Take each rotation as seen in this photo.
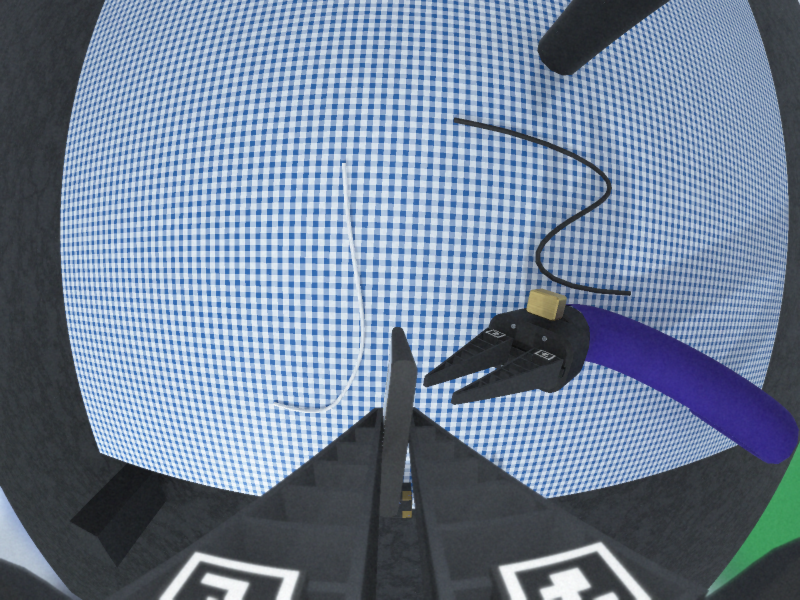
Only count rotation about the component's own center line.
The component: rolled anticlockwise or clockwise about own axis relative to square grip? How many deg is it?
8 deg clockwise
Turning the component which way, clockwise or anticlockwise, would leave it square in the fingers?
anticlockwise
